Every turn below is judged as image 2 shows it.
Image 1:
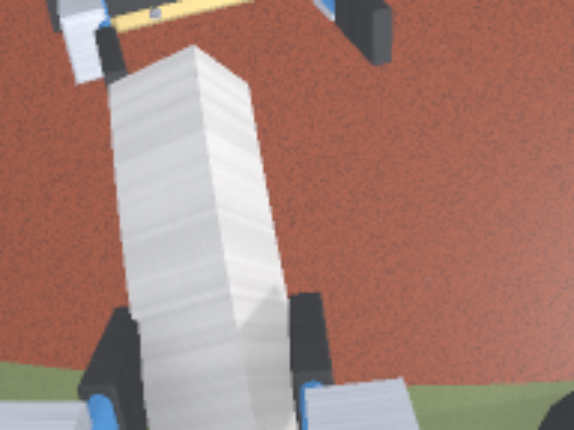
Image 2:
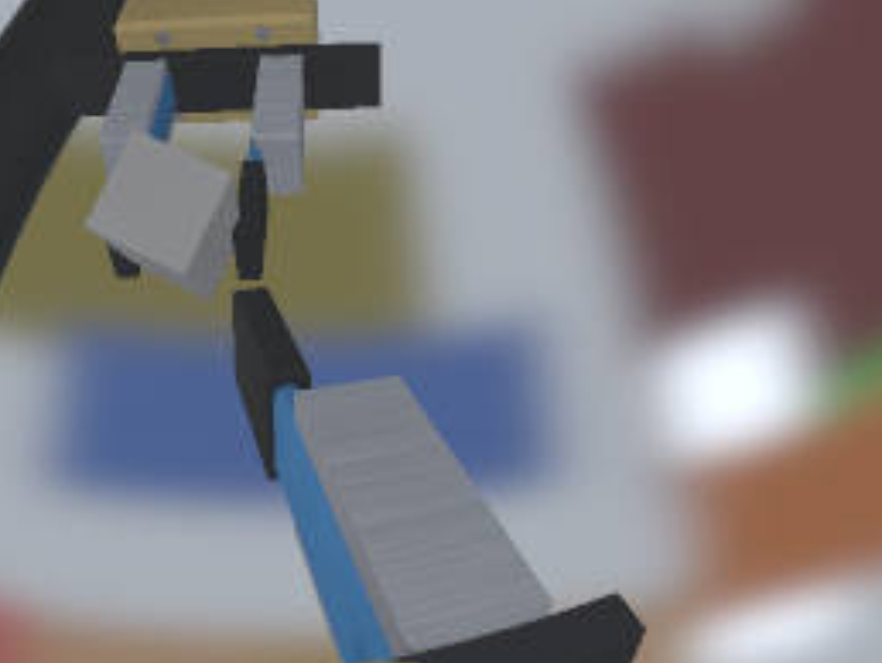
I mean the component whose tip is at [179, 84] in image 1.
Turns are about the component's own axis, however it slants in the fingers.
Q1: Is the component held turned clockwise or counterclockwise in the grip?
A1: clockwise
